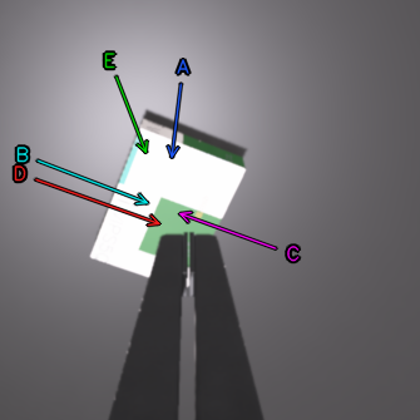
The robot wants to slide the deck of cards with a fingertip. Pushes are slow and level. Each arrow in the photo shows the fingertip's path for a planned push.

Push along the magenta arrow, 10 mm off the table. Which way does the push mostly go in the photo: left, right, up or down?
left

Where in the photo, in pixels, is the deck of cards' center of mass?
[165, 207]

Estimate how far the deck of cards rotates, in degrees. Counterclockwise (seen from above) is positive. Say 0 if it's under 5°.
0
